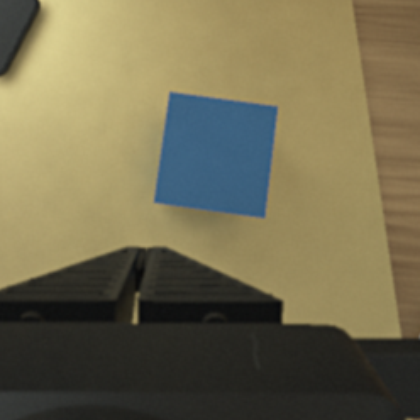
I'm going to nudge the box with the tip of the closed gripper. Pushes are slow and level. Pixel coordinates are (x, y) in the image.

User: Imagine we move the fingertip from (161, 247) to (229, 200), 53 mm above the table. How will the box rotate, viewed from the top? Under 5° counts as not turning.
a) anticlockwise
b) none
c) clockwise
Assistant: a
